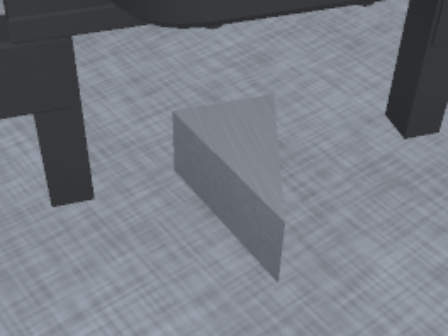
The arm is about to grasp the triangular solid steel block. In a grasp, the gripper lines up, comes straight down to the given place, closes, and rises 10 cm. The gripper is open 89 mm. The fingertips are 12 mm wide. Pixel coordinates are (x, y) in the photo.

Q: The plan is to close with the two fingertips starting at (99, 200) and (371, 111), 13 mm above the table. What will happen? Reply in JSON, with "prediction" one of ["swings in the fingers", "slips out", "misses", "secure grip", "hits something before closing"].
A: {"prediction": "secure grip"}
